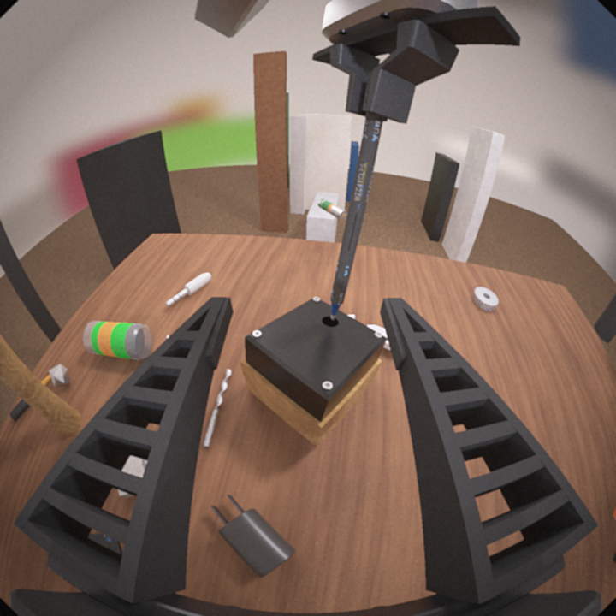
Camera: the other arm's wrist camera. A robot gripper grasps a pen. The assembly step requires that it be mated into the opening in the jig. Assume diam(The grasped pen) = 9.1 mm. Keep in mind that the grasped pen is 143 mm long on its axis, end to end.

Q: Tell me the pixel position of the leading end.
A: (332, 319)
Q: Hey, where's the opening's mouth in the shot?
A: (330, 321)
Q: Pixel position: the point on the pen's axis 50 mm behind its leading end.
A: (347, 251)
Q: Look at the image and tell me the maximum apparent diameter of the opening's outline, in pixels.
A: 18 px
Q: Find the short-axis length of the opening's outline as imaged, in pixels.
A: 11 px
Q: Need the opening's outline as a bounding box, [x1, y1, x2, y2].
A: [321, 315, 338, 327]
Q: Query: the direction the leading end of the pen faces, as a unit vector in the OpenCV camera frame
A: [-0.13, 0.81, 0.58]
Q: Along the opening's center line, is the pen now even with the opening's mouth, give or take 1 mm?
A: No
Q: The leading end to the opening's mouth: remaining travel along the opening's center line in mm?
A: 3.0 mm
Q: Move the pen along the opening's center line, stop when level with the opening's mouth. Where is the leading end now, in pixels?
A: (331, 322)
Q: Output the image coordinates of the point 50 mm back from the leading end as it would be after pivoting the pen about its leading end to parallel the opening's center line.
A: (348, 251)
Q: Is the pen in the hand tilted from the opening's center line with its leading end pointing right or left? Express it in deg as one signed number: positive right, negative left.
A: 0
